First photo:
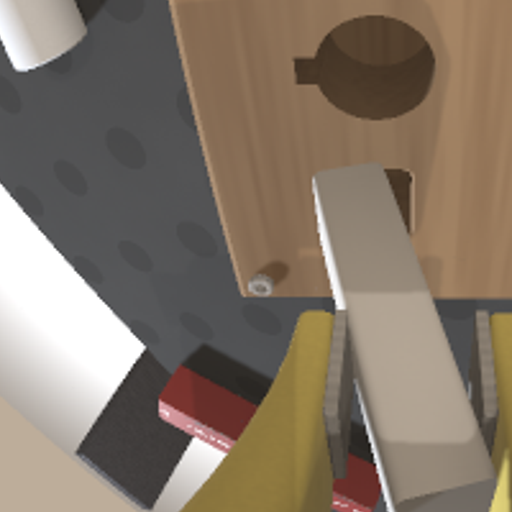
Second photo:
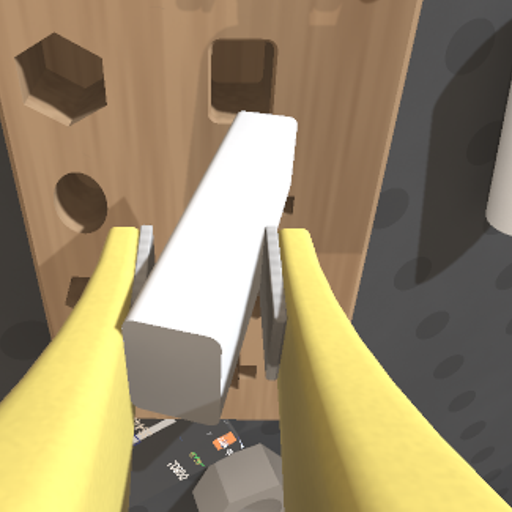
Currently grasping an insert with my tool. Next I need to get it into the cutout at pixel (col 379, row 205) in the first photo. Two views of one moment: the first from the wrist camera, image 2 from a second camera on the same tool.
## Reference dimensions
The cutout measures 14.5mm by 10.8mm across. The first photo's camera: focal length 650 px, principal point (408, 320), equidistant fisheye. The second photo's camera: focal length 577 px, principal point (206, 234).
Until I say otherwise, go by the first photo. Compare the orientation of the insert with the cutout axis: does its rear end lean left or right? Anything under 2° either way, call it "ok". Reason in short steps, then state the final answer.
Leading end at (350, 203)
30 mm back along its center line: (397, 361)
If it were straight, that would be at (333, 367)
The difference has a component of 63.9 px right
At about 8.26 px/mm, that's 63.9 / 8.26 = 7.7 mm
Its rear end leans asin(7.7 / 30) = 15° that way, so its leading end points left
Answer: Right
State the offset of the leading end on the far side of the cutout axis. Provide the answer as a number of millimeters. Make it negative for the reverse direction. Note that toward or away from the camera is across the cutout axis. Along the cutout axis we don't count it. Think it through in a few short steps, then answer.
The first photo: leading end at (350, 203), cutout at (379, 205)
The second photo: leading end at (263, 152), cutout at (241, 83)
Let g be the gap along the axis, d the offset away from the first photo's camera, and s the offset to the right in the first photo
s ≈ -4.7 mm
In the first photo it looks 0.0 mm out along the axis: 0.65 g + 0.76 d + 0.02 s = 0.0
In the second photo it looks 11.9 mm out along the axis: 0.39 g - 0.89 d - 0.22 s = 11.9
Solving: g = 9.5 mm, d = -8.0 mm
Answer: -8.0
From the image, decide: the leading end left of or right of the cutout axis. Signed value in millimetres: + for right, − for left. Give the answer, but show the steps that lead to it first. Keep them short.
Leading end at (350, 203), cutout at (379, 205)
Gap along the axis ≈ 9.5 mm
Pushed straight in, it lands at (354, 165)
Its miss has a component of 28.3 px left
Scale that way ≈ 6.02 px/mm
Offset = 28.3 / 6.02 = 4.7 mm
Answer: -4.7
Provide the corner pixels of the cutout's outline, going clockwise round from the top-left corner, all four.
(345, 171), (411, 171), (411, 236), (350, 235)
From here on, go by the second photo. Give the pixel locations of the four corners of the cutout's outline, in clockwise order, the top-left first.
(211, 42), (275, 42), (269, 121), (210, 120)
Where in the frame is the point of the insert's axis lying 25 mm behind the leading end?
(229, 235)
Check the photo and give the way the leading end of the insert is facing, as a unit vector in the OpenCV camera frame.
[0.27, -0.58, 0.77]
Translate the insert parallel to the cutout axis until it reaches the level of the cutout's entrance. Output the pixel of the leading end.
(260, 126)
